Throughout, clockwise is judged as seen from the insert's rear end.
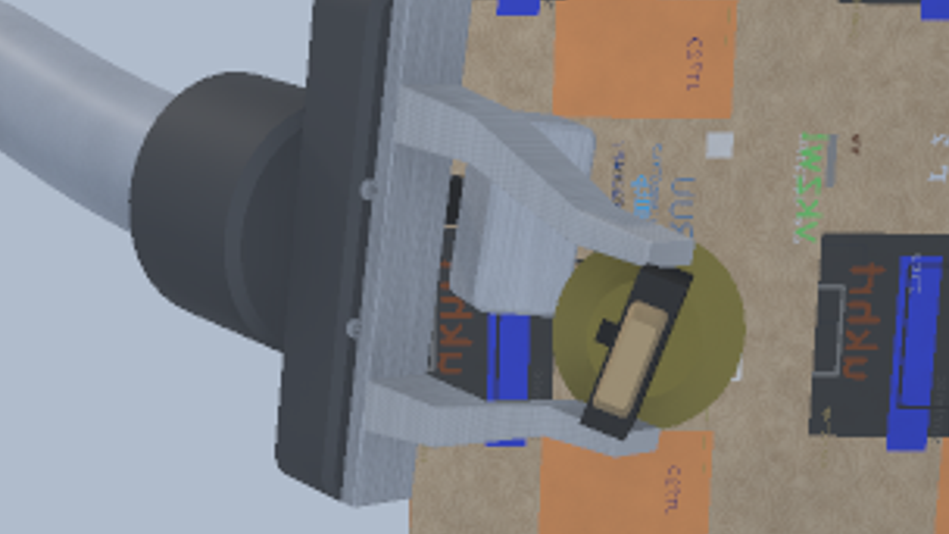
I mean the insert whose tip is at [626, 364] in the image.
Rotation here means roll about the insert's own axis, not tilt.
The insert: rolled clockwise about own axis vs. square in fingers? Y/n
no
